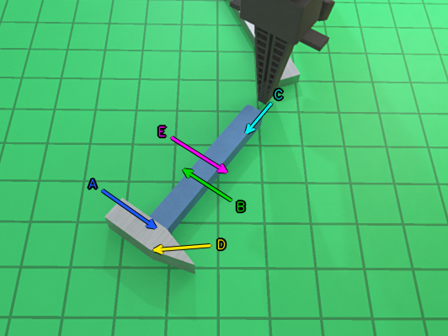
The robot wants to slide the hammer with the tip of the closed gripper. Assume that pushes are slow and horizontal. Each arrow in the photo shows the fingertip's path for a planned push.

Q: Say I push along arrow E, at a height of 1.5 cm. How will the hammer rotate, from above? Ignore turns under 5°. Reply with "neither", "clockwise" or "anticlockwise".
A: clockwise
